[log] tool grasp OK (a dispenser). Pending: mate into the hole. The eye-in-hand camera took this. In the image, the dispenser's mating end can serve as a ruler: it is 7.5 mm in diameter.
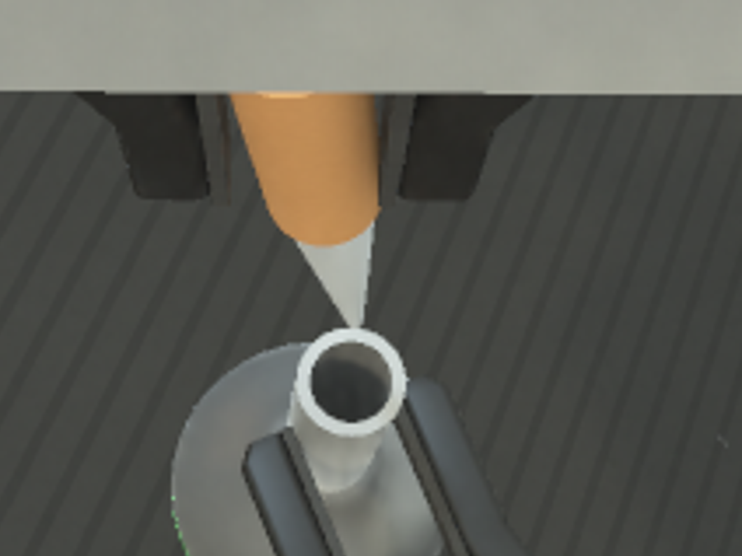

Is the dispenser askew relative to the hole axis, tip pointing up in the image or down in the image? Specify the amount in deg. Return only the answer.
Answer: 1° down

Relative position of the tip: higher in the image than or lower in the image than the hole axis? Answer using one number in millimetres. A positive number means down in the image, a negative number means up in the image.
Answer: -5

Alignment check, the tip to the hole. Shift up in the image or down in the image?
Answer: Down
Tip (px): [355, 321]
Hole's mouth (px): [351, 381]
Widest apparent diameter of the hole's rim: 83 px
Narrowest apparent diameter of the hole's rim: 81 px
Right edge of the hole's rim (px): [392, 382]
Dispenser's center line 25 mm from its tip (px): [340, 259]
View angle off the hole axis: 10°
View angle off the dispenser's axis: 12°
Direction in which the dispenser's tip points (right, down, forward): [0.07, 0.17, 0.98]

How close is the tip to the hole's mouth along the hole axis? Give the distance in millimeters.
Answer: Unclear from nearly end-on: roughly 0 to 13 mm. A side view would settle it.
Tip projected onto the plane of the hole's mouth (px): [350, 334]
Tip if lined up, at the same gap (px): [355, 369]
